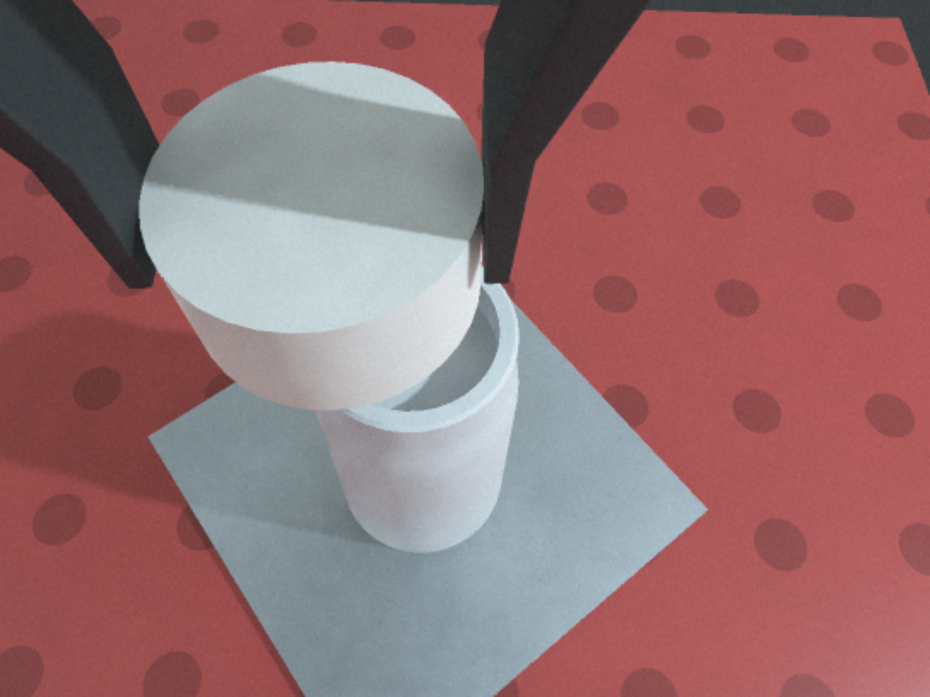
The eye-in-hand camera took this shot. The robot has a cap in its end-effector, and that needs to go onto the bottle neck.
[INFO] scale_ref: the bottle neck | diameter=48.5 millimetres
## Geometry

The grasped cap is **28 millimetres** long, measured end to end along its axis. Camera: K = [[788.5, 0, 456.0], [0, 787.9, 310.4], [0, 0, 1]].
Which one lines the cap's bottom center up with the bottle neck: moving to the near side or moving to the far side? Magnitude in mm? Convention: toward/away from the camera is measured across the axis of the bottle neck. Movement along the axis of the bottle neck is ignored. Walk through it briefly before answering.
Bottom at [337, 278], bottle neck at [411, 329]
Gap along the axis ≈ 30.3 mm
Pushed straight on, it lands at [353, 353]
Its miss has a component of 14.6 px to the near side
Scale that way ≈ 3.92 px/mm
Offset = 14.6 / 3.92 = 3.7 mm
Answer: Far side, 3.7 mm
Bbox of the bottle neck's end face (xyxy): [308, 245, 514, 426]
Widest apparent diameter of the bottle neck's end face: 206 px
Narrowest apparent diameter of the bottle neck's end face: 179 px
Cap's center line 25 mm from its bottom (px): [316, 195]
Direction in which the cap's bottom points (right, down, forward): [0.01, 0.50, 0.87]
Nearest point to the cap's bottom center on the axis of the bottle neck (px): [406, 252]
